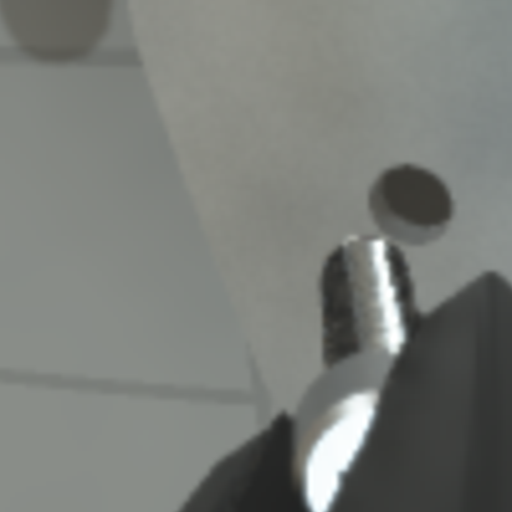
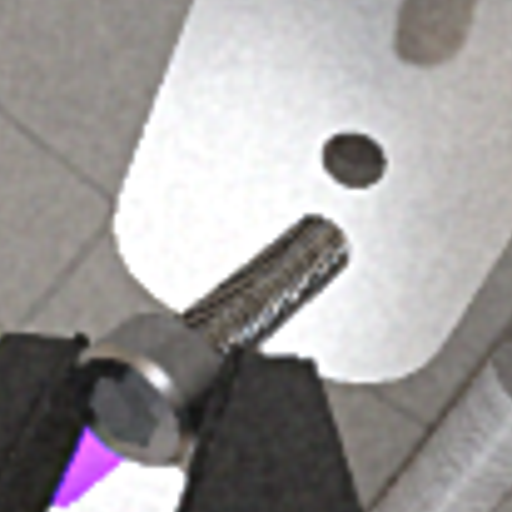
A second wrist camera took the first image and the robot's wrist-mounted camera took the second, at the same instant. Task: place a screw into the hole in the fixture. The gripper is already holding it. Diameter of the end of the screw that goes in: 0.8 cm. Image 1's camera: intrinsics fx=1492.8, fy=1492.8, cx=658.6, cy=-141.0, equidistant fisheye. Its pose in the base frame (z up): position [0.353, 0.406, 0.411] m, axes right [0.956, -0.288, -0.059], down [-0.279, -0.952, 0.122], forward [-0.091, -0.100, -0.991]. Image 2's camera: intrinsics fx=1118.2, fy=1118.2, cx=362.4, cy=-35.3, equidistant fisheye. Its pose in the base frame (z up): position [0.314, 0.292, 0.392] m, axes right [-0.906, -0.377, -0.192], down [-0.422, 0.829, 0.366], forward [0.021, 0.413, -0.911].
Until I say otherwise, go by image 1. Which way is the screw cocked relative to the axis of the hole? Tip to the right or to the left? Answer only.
Left

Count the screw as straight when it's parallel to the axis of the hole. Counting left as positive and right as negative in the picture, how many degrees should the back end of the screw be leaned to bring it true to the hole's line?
17°

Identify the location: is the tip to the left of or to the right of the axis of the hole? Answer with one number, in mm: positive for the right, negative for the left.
0.0

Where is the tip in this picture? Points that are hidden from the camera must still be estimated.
(365, 276)

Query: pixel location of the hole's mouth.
(410, 205)

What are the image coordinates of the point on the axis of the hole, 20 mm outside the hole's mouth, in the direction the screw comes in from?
(359, 286)

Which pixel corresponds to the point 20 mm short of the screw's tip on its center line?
(377, 374)

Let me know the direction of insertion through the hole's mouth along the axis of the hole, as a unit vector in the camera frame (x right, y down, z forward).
[0.06, -0.12, 0.99]

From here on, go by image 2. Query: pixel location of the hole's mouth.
(353, 160)

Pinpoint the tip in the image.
(320, 245)

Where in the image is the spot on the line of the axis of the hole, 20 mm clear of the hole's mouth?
(315, 256)

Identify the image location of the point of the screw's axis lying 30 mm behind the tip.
(166, 377)

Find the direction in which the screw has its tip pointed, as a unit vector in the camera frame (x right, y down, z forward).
[0.42, -0.18, 0.89]

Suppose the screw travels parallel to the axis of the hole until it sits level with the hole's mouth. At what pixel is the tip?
(352, 160)

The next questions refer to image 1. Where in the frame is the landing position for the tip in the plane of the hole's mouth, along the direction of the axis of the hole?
(410, 205)
